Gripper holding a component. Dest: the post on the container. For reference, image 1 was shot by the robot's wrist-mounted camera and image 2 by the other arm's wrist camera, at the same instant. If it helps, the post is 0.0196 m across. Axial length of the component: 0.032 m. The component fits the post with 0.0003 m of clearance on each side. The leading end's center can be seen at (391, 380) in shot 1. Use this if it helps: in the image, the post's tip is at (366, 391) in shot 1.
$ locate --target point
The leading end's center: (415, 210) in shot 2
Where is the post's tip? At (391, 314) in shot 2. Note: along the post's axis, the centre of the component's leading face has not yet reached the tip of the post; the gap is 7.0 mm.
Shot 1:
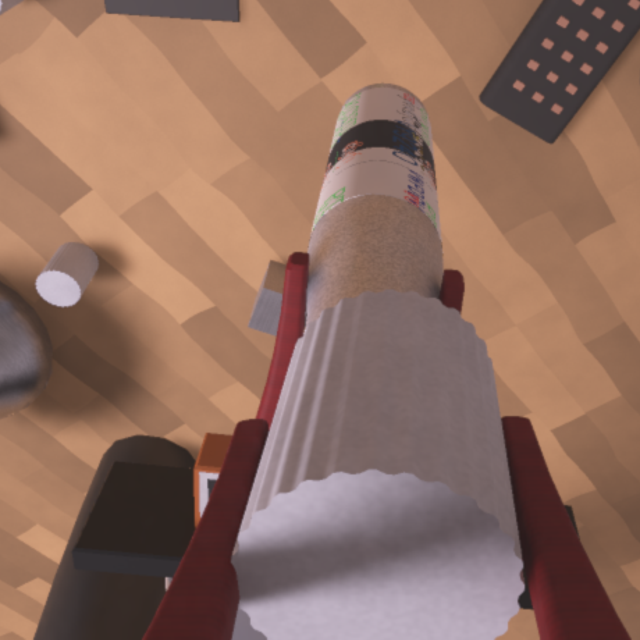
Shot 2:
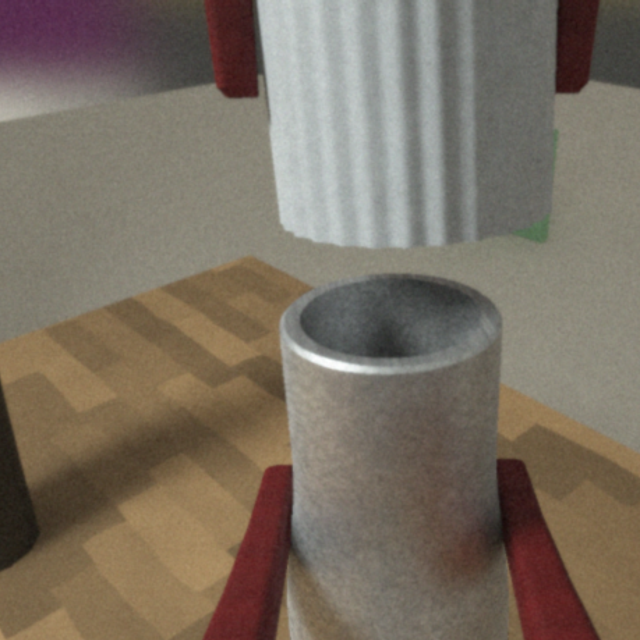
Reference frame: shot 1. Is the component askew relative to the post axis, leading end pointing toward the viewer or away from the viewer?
Away
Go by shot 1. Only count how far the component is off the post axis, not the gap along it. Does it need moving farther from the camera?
Yes.
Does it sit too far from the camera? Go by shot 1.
No.
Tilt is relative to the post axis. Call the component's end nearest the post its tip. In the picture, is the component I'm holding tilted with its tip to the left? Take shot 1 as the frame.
No
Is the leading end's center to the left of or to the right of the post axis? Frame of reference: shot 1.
Right
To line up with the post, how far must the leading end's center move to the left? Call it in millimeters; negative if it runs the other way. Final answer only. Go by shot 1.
3.2
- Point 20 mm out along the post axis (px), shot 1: (359, 502)
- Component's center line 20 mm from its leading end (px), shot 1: (383, 490)
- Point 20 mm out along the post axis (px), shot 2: (384, 77)
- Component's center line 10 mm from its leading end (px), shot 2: (410, 98)
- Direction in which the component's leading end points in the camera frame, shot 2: [0.05, 0.92, 0.39]
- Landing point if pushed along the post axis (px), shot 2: (416, 279)
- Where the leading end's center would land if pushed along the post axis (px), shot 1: (392, 347)
